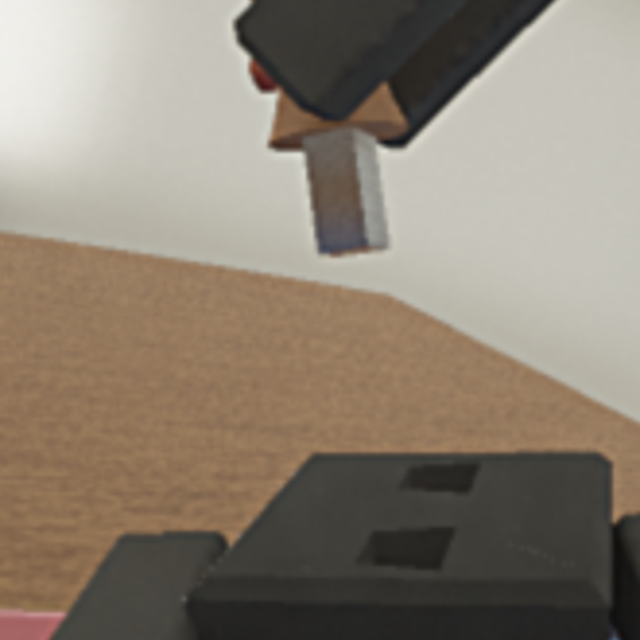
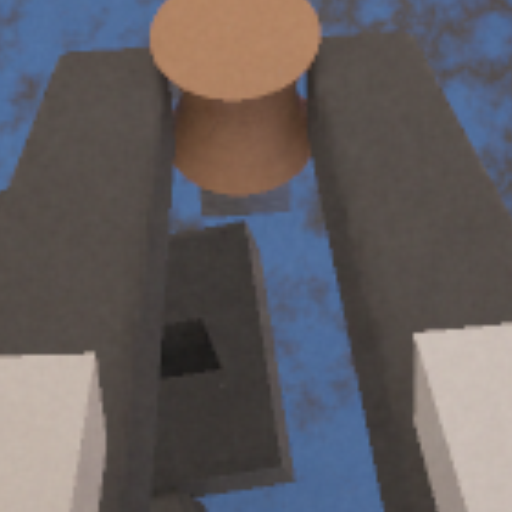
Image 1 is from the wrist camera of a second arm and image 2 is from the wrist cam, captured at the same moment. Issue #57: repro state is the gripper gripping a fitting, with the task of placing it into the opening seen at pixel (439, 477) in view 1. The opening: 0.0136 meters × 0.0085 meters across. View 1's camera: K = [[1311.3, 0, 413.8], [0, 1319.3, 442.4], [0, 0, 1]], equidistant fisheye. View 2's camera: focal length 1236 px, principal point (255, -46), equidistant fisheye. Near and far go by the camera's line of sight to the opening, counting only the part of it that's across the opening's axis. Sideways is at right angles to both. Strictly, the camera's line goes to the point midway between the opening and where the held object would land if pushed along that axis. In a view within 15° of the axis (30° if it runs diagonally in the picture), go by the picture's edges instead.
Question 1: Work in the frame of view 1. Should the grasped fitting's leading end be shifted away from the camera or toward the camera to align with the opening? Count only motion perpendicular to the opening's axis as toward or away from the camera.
toward

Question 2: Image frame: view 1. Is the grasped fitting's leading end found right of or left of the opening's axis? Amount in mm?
left, 9 mm

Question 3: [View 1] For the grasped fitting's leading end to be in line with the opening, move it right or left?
right

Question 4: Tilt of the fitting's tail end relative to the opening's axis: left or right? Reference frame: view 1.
left

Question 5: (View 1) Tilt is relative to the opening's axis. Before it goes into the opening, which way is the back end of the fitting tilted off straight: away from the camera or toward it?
The back end is tilted 10° away from the camera.

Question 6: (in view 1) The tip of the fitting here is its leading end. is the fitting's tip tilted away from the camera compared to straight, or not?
no

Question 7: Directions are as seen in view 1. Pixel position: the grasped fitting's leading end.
(353, 252)

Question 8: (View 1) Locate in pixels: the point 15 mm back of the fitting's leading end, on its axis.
(337, 136)

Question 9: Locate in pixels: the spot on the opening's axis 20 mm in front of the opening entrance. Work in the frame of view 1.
(432, 305)

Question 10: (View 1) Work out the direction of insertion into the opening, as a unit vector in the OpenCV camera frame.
[0.04, 0.97, 0.24]

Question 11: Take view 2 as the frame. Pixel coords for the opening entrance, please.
(174, 349)

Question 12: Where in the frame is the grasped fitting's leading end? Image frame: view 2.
(244, 193)

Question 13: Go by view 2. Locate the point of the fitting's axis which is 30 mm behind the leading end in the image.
(236, 60)

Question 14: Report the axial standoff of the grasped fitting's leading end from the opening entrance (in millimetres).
25 mm

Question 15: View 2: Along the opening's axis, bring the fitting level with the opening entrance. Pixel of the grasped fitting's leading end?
(272, 255)

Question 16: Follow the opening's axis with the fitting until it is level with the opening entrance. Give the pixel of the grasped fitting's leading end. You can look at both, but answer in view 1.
(363, 441)
